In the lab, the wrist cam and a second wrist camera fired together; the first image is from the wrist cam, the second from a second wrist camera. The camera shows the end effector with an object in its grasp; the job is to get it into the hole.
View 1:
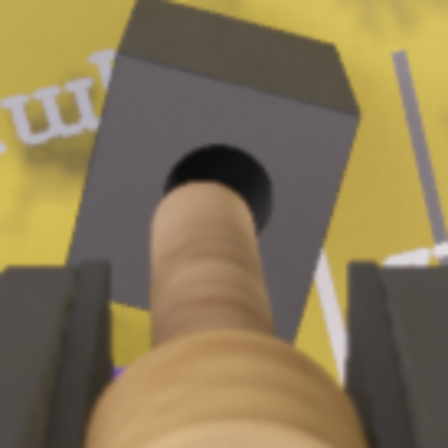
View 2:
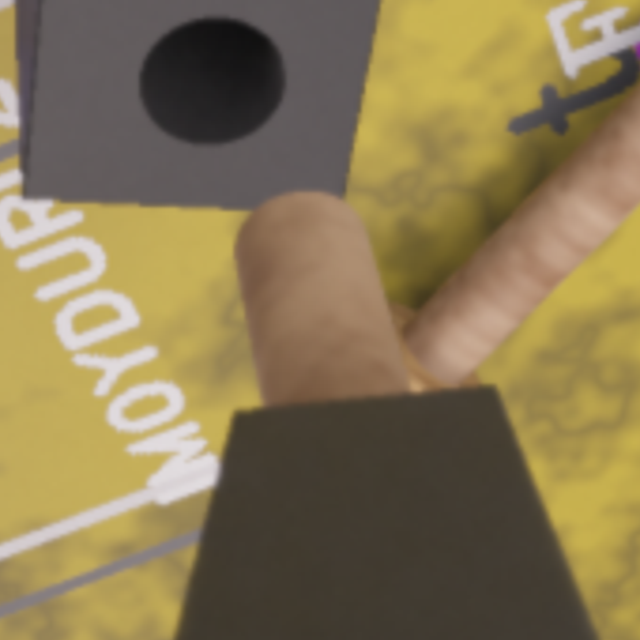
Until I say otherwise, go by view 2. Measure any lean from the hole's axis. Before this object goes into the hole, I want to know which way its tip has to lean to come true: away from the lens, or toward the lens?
Away from the lens

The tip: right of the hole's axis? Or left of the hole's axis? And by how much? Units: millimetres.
right, 4 mm

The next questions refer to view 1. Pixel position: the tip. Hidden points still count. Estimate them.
(202, 231)

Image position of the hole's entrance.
(218, 198)

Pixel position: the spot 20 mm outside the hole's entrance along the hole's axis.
(217, 248)

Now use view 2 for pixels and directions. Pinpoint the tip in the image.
(300, 246)

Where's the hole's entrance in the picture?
(212, 82)

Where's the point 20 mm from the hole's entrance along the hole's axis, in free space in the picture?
(239, 215)

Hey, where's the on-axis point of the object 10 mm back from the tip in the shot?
(321, 335)

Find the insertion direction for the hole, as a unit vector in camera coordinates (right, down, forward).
[-0.15, -0.54, 0.83]

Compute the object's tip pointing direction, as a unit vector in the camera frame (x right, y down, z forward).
[-0.16, -0.57, 0.80]

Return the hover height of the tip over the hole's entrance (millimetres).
27 mm

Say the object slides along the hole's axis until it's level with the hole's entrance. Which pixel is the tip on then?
(255, 61)

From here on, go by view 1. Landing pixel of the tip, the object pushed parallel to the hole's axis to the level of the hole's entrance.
(206, 165)

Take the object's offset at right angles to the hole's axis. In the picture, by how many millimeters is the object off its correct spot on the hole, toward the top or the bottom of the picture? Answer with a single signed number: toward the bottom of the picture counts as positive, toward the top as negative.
-4 mm

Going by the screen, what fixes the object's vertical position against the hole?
Bring it lower
